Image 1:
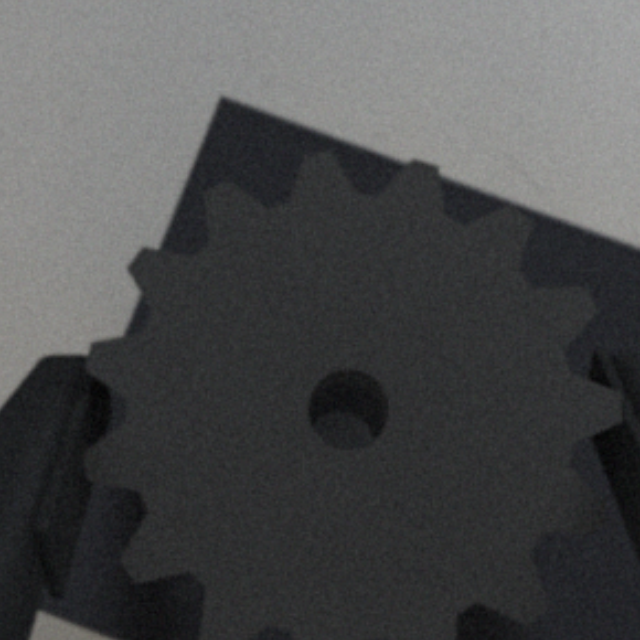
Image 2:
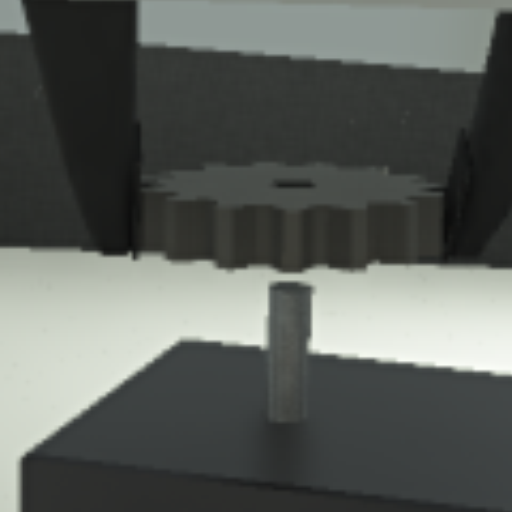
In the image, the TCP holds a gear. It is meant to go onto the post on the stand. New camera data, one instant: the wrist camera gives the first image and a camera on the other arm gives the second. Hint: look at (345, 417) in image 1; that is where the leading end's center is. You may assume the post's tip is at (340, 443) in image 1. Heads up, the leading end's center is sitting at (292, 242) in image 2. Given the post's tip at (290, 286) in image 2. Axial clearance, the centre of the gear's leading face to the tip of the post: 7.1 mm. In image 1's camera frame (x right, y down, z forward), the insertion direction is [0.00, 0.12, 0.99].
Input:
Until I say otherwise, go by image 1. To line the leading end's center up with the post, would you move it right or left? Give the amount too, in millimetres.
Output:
Left, 0.2 mm
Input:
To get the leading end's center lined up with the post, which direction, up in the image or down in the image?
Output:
Down
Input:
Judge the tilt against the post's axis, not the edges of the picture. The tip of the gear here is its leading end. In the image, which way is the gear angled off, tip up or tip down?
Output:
Tip down
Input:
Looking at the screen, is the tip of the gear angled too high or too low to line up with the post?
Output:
Too low
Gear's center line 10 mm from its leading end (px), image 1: (348, 409)
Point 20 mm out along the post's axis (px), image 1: (351, 438)
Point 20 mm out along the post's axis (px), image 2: (296, 171)
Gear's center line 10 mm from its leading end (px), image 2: (293, 185)
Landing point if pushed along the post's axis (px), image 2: (290, 283)
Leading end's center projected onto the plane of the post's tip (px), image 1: (341, 420)
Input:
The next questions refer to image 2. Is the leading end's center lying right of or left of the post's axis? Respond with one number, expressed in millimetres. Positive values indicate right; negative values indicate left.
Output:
-0.1
